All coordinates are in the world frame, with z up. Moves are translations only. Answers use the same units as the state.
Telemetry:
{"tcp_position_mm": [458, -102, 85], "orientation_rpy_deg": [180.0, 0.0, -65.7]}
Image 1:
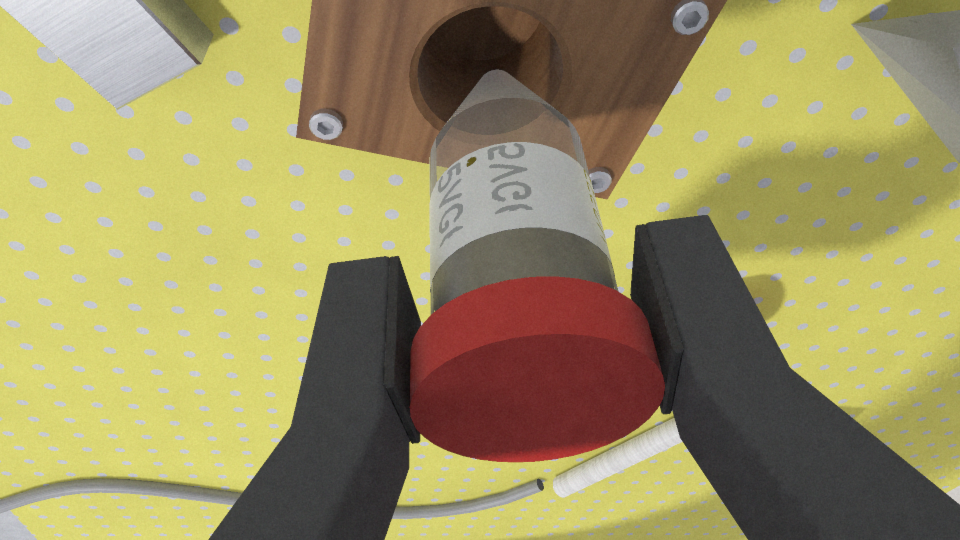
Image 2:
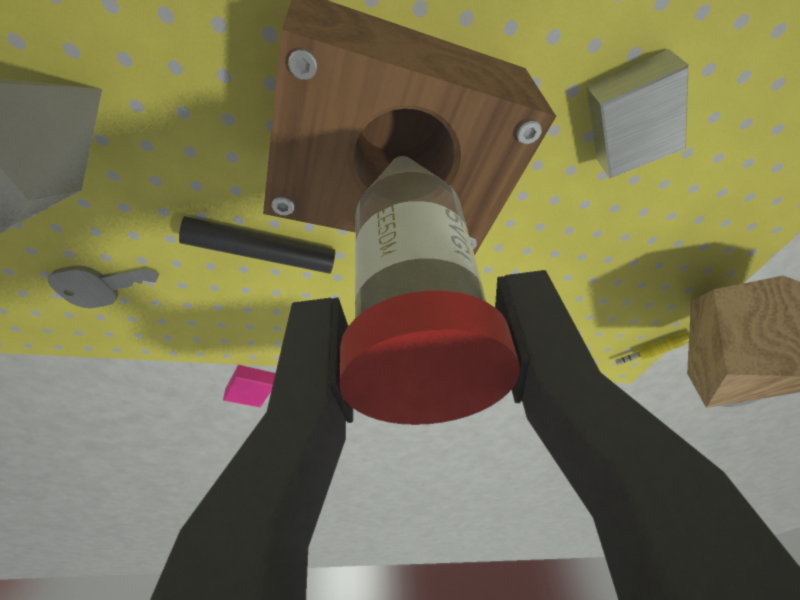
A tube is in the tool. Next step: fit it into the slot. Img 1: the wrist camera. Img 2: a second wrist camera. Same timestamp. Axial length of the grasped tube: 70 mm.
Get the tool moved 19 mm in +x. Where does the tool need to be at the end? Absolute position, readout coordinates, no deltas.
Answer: [477, -102, 85]
